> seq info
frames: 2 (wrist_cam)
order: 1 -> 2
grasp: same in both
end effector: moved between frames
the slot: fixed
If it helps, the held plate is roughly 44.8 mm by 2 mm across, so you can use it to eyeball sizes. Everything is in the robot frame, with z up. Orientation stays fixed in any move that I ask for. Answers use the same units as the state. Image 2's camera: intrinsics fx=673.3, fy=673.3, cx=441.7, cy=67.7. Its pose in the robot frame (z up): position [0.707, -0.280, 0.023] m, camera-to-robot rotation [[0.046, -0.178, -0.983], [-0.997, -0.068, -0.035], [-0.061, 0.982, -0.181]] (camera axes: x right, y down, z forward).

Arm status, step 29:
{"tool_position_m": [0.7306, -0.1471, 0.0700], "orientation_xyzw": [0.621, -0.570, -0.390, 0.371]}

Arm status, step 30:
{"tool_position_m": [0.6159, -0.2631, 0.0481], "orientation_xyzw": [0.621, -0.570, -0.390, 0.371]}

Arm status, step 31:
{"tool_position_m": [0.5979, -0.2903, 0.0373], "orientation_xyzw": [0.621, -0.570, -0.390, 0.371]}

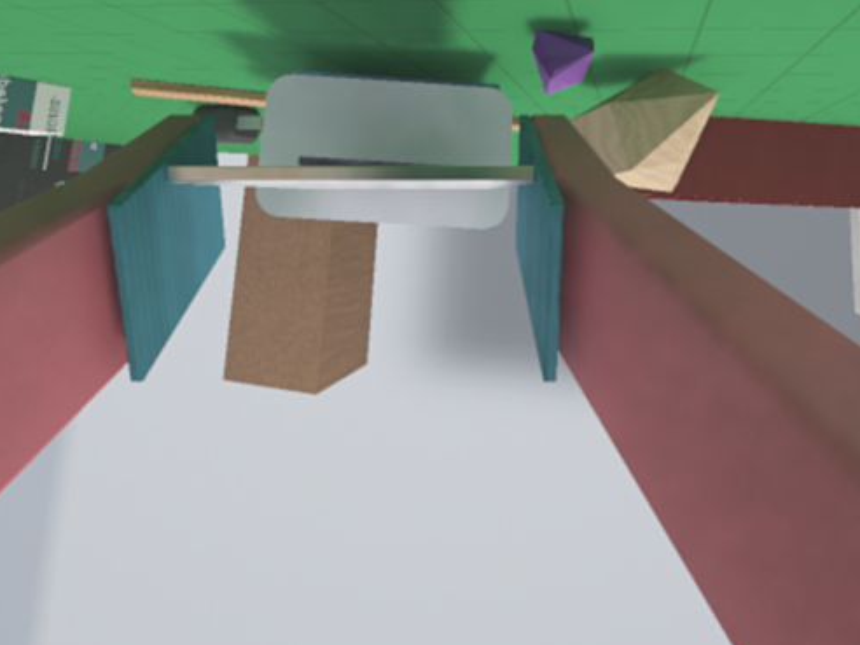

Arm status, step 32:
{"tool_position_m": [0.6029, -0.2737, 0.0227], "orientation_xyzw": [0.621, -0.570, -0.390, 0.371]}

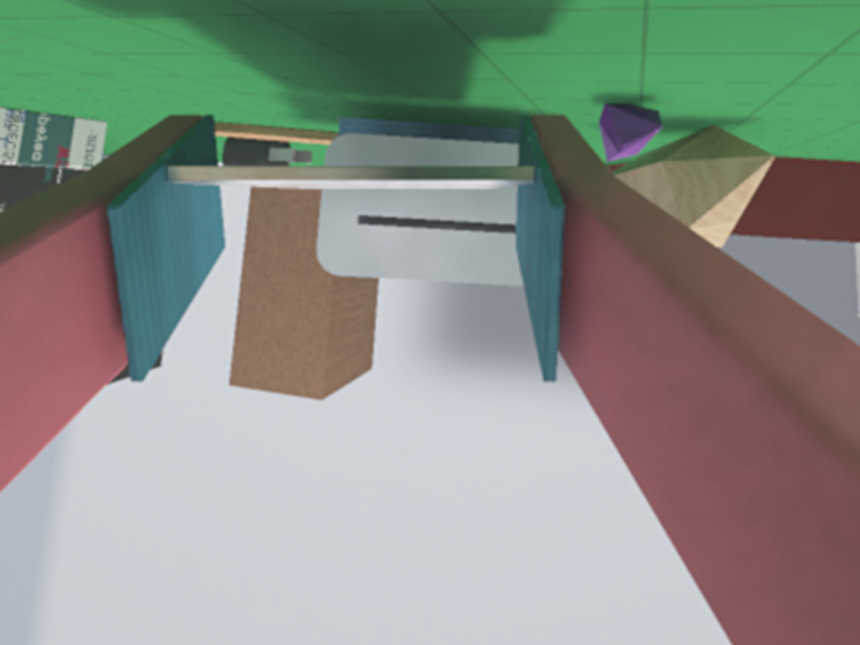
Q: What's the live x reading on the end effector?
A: 0.6029 m
